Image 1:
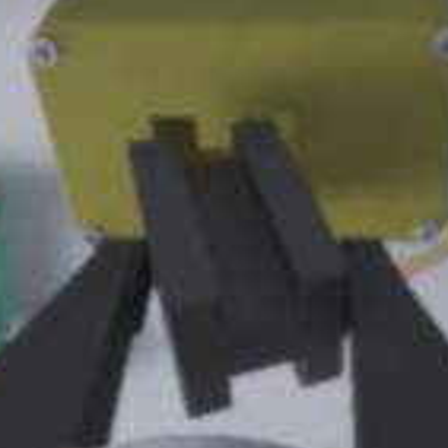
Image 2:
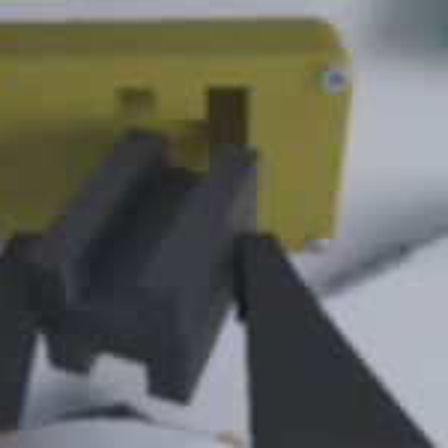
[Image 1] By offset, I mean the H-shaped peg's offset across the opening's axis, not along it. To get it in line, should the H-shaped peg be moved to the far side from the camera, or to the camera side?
To the far side from the camera, 5 mm.
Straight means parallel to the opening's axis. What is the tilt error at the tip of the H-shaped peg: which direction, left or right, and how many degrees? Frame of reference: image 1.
Left, 19°
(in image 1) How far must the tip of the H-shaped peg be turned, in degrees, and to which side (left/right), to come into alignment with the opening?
19 degrees, right
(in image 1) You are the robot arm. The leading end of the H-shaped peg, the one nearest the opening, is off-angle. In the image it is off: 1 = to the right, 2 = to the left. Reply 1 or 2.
2
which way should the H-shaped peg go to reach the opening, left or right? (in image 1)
right
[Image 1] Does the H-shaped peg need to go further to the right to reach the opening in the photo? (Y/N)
Y
